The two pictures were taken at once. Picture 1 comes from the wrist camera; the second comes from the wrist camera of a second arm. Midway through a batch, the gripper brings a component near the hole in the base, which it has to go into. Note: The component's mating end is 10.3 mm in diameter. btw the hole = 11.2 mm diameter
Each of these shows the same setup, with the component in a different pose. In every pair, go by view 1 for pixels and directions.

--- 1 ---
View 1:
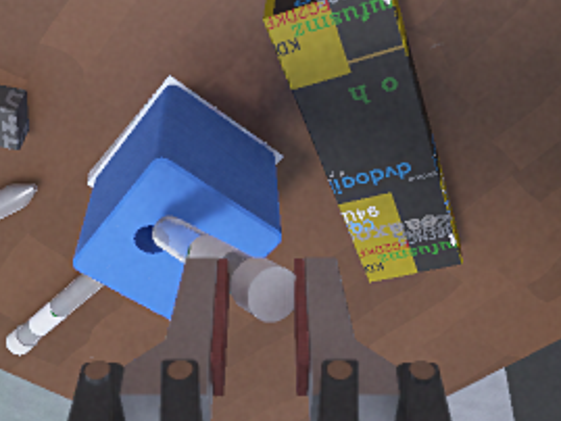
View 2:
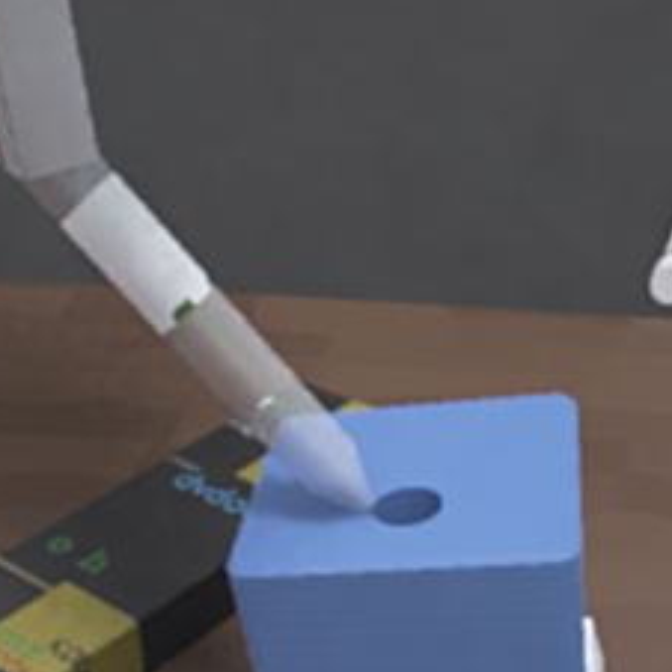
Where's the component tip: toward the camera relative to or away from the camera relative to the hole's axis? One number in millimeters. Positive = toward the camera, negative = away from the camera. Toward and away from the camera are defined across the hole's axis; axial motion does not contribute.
6.0

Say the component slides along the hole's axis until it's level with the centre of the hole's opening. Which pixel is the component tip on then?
(160, 225)

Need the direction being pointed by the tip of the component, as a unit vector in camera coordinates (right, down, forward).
[-0.43, -0.25, 0.87]

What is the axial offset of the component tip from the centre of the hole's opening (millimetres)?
0.8

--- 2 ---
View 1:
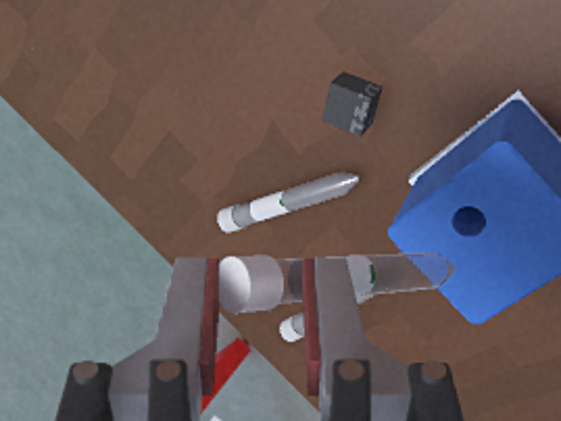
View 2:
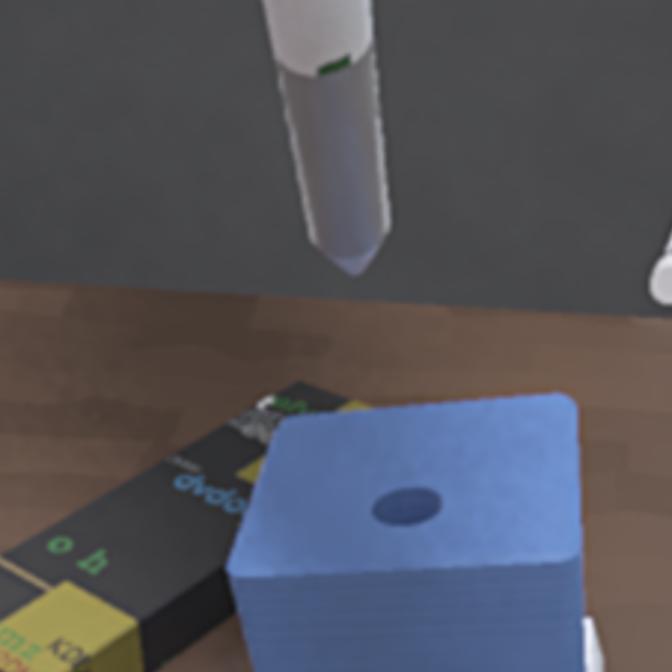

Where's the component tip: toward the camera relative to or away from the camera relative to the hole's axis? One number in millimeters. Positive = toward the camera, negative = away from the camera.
2.5

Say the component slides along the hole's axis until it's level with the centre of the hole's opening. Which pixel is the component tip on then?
(471, 215)

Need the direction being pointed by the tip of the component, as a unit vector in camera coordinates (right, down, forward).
[0.75, -0.06, 0.66]

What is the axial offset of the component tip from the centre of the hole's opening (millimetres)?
39.4

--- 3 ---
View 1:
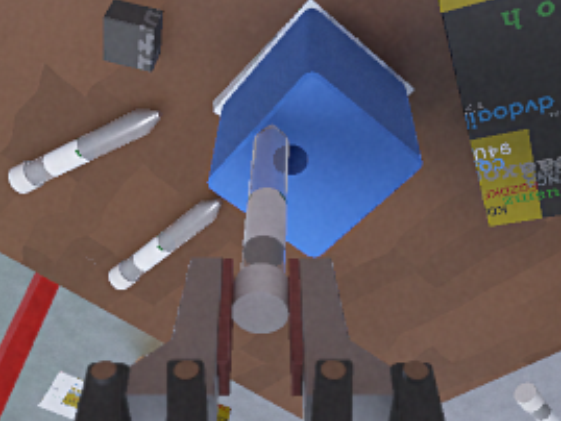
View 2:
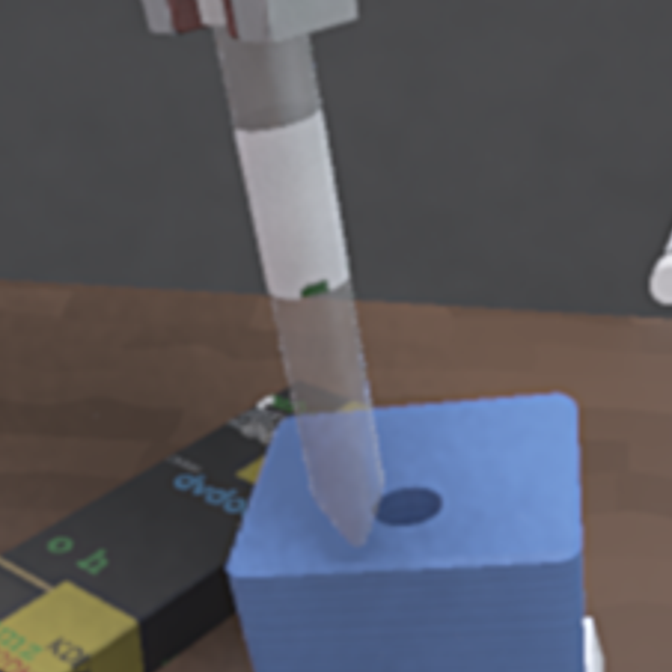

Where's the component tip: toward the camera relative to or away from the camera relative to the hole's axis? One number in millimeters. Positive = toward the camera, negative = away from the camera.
12.2

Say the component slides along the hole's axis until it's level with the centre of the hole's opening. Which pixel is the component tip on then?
(272, 124)

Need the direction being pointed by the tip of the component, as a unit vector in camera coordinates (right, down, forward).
[0.04, -0.65, 0.76]

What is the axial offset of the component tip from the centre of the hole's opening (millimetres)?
2.3

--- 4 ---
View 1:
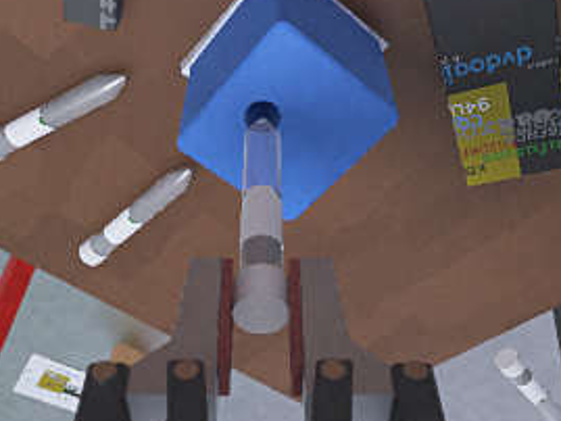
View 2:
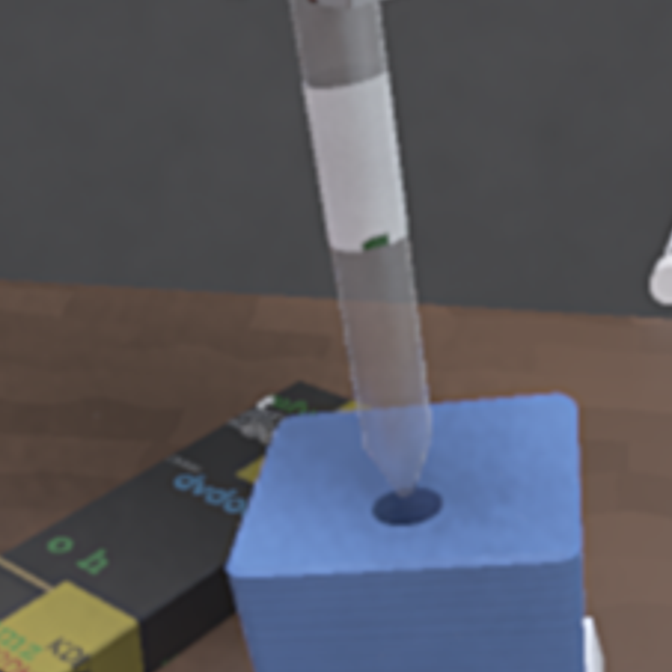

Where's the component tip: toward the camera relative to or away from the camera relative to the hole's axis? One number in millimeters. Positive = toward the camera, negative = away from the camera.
0.0

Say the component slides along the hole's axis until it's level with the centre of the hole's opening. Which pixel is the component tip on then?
(262, 117)

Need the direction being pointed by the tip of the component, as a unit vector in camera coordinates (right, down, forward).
[0.00, -0.68, 0.74]

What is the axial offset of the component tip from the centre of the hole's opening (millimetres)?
2.7

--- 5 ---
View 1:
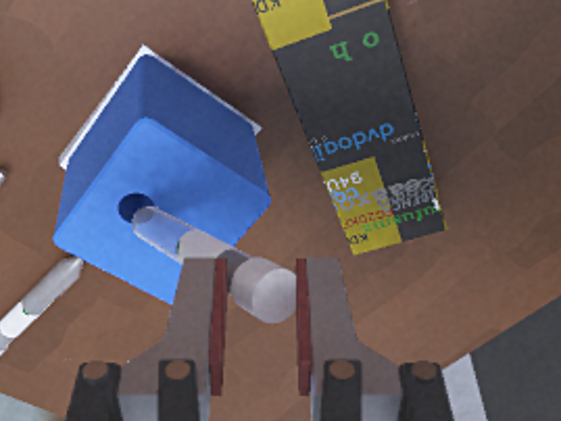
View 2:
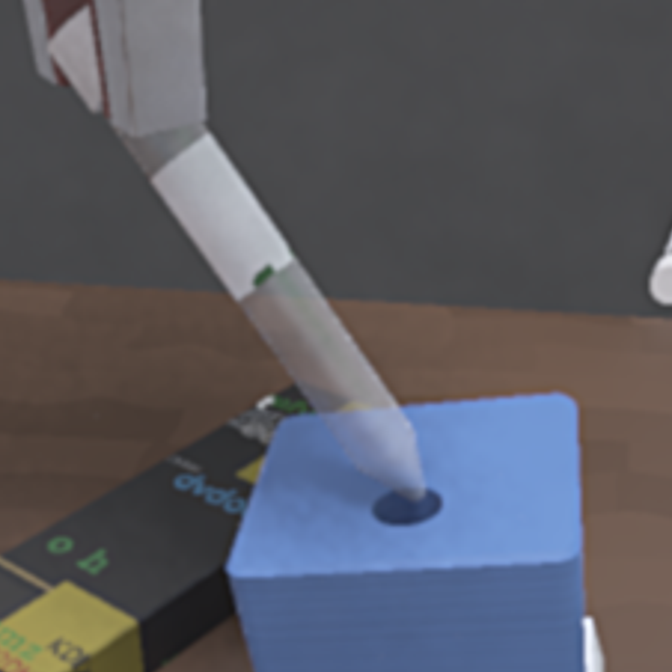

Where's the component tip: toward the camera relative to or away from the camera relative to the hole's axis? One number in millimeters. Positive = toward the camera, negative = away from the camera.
-2.2

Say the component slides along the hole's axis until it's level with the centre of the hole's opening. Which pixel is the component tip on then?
(137, 215)

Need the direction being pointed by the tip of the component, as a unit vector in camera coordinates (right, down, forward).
[-0.51, -0.29, 0.81]

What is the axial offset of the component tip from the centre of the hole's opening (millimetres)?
0.8
